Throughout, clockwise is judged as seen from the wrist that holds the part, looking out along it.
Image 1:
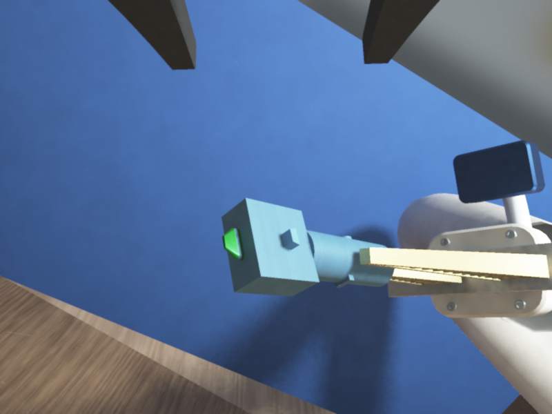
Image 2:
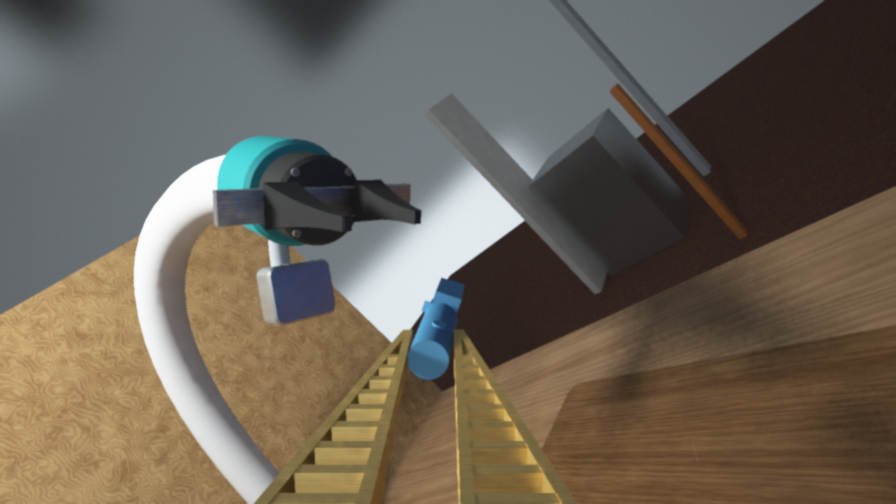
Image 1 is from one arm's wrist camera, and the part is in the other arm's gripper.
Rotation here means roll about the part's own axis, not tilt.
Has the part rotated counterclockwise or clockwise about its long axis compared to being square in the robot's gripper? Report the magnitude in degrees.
Clockwise, 18 degrees
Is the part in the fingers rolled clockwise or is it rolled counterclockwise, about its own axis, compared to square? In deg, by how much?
Clockwise, 18 degrees
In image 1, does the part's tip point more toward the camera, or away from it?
Toward
